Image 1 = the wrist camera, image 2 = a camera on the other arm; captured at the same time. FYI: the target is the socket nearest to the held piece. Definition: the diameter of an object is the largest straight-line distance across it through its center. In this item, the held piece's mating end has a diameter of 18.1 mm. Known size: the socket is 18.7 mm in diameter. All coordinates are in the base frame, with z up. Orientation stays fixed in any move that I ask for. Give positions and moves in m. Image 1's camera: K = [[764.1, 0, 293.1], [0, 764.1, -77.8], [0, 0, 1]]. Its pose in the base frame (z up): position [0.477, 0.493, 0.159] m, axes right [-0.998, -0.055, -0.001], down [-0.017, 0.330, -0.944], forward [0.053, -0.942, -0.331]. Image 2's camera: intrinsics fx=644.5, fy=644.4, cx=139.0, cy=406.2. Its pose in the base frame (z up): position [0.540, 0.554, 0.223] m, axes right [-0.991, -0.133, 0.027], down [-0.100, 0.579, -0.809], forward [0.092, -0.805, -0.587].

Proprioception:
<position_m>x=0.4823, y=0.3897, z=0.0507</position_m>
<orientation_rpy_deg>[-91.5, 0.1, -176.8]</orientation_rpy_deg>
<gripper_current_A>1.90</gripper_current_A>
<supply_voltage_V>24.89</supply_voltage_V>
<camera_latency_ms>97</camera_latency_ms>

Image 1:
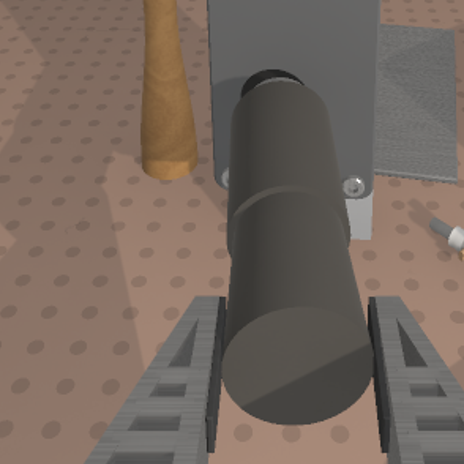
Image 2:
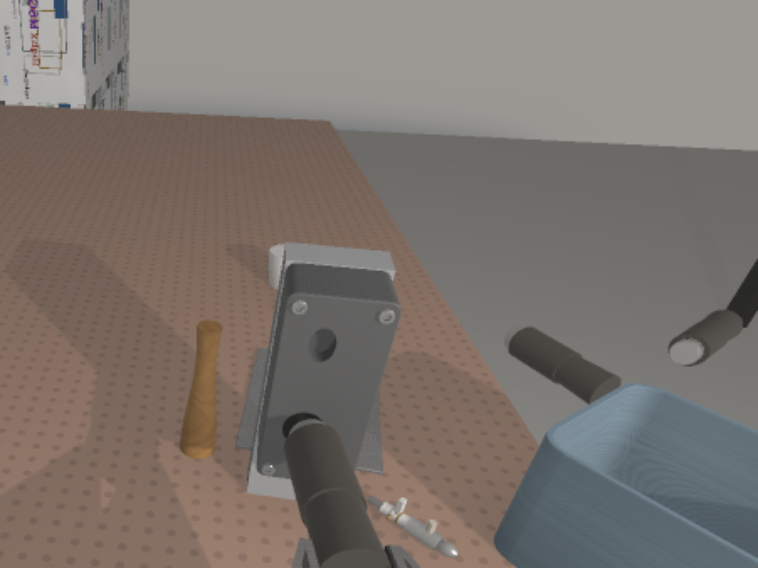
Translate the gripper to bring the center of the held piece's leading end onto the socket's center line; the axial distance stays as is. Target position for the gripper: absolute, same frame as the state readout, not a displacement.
x=0.4841, y=0.3896, z=0.0489
